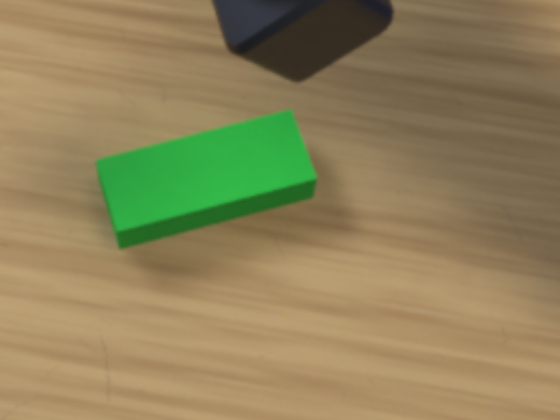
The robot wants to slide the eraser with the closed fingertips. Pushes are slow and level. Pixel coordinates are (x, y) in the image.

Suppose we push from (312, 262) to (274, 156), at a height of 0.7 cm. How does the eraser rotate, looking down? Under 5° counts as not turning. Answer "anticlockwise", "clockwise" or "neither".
anticlockwise
